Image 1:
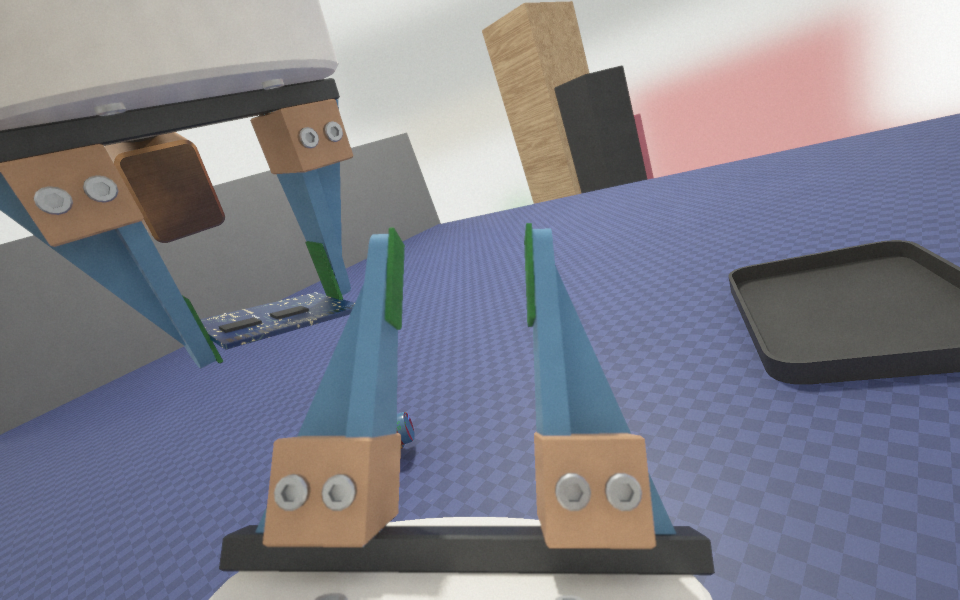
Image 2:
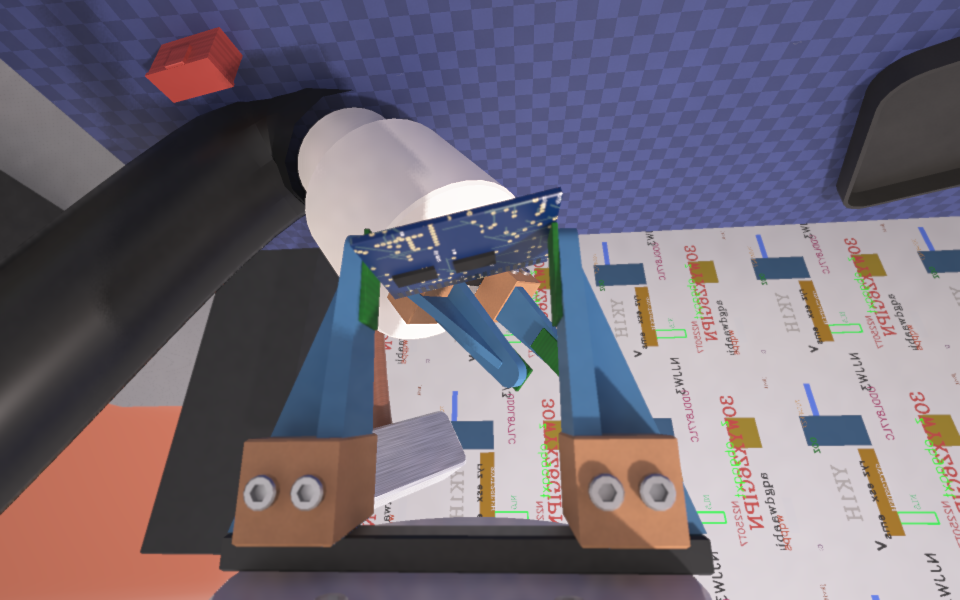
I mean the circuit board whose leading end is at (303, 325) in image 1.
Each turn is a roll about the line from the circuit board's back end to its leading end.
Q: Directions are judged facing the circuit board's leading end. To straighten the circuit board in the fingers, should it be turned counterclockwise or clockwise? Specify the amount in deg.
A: counterclockwise, 13°

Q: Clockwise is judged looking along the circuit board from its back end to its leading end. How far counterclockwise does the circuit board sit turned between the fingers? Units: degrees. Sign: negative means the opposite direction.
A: 13
